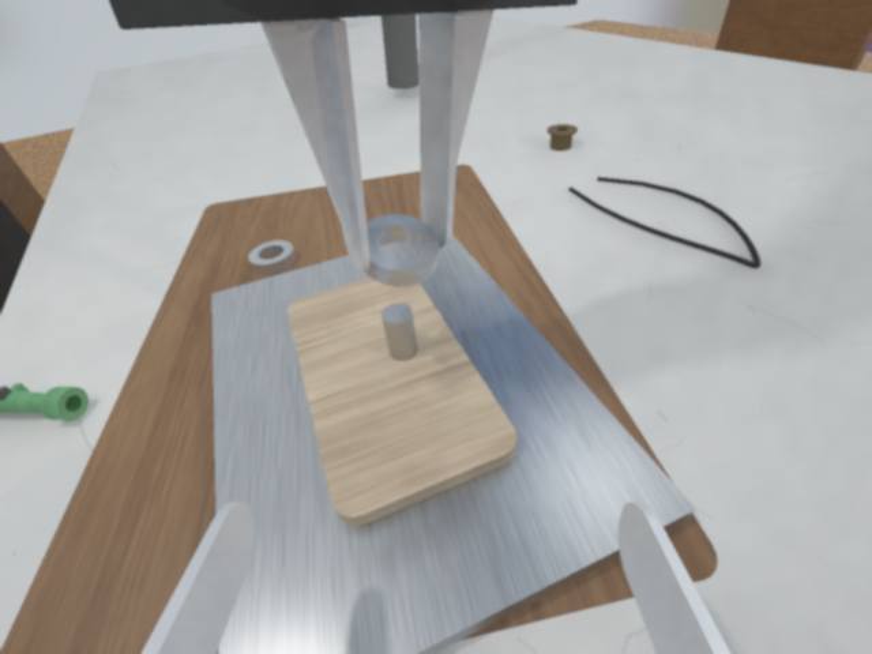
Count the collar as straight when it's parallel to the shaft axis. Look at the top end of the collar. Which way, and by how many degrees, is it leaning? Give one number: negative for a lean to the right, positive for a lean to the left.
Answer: -11°
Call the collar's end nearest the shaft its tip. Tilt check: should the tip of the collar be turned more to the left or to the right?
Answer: right
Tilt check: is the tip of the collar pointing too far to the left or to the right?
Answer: left
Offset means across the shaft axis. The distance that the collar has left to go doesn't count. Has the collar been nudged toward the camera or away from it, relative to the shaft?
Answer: Toward it
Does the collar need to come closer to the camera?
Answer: No.
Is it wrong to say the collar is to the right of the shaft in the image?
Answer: No
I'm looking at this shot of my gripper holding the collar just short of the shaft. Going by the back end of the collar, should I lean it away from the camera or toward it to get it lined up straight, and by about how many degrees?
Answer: Away from the camera, 13°
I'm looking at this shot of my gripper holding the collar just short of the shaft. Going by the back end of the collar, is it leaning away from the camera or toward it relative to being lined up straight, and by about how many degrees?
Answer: Toward the camera, 13°
